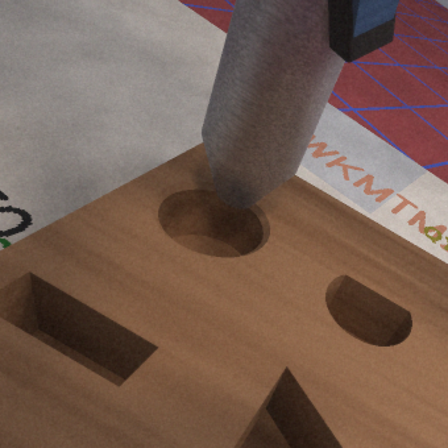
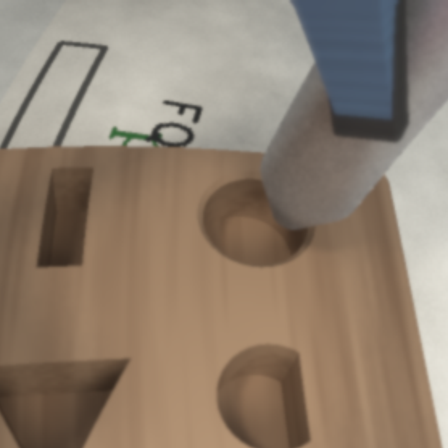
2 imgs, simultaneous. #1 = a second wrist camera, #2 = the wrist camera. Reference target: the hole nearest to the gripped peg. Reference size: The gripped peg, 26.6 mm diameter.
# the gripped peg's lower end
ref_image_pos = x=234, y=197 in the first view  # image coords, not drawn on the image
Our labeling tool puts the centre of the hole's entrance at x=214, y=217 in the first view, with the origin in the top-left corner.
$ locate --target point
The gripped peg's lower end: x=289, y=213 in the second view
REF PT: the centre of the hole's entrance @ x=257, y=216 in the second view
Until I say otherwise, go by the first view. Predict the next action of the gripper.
Swing the gripped peg's rear end 5° to the left and 3° nearer to the camera, pivoting on its leading end. Move the gripped peg 4 mm to the left and 7 mm nearer to the camera. Then guide it straight in.
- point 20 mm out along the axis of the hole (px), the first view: x=227, y=155
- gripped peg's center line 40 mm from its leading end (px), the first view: x=283, y=59
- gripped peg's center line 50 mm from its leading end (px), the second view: x=377, y=83
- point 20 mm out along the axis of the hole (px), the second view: x=275, y=167
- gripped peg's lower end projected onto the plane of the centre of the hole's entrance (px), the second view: x=286, y=221
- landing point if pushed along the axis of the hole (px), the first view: x=232, y=207
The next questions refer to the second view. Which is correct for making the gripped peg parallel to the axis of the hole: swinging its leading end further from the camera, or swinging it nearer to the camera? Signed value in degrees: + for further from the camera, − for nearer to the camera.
-1
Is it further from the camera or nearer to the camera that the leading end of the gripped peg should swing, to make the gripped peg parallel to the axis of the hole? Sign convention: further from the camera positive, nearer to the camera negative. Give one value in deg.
-1
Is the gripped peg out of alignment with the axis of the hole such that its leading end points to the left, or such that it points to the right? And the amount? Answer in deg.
left, 5°
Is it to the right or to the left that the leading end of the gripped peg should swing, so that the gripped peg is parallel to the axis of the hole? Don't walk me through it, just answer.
right
